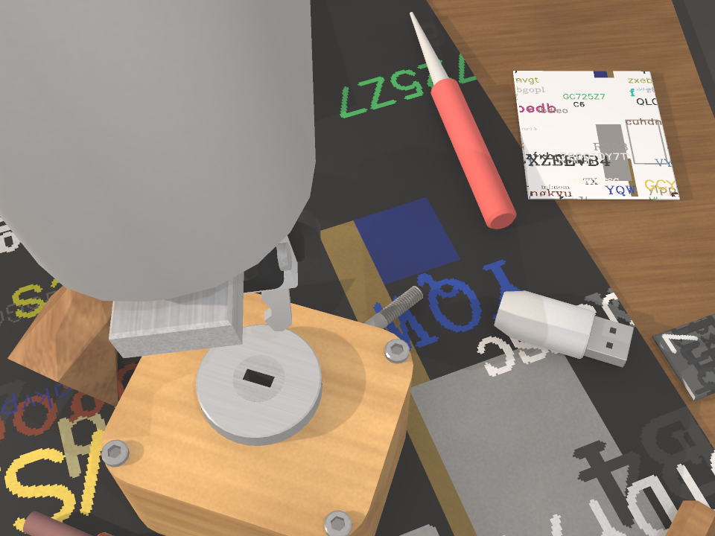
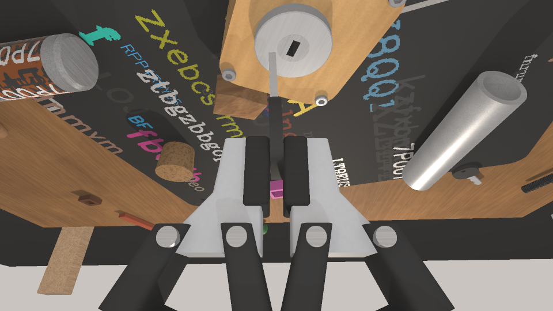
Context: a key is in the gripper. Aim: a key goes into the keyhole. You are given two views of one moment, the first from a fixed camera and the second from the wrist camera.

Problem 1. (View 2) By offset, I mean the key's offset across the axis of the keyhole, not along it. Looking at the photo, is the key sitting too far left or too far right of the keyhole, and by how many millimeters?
Too far left, 8 mm
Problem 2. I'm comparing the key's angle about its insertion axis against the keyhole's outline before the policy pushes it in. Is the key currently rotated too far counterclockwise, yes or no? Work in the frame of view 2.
Yes.
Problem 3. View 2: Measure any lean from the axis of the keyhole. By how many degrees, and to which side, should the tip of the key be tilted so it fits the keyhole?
2° to the right
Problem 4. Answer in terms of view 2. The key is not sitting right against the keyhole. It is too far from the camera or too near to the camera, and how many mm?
Too near to the camera, by 6 mm.
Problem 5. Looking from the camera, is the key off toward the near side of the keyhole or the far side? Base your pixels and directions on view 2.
Near side
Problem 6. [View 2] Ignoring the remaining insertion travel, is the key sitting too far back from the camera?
No.
